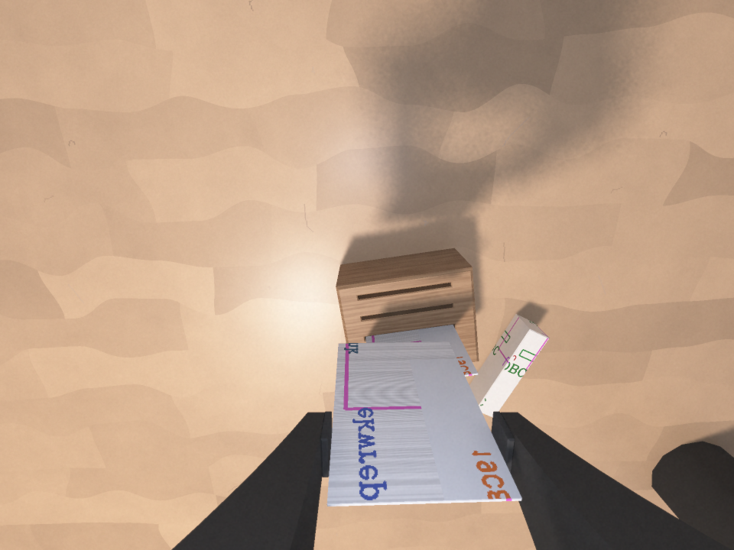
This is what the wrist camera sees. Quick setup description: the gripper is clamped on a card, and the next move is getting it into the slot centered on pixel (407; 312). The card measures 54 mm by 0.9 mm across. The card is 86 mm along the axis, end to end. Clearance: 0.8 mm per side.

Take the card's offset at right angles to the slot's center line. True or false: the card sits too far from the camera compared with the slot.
False
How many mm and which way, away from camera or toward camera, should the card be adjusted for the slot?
5.5 mm away from the camera.
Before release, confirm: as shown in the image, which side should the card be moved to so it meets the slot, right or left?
Right
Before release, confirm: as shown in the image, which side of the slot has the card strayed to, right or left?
Left
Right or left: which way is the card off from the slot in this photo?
It's off to the left.
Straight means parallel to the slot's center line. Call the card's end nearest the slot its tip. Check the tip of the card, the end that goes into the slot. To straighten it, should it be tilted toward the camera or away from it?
Away from it
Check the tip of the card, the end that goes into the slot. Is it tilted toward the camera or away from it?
Toward the camera
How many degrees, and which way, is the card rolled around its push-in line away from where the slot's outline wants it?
9° clockwise.
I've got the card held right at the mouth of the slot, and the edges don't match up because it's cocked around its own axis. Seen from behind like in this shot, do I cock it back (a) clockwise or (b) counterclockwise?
b
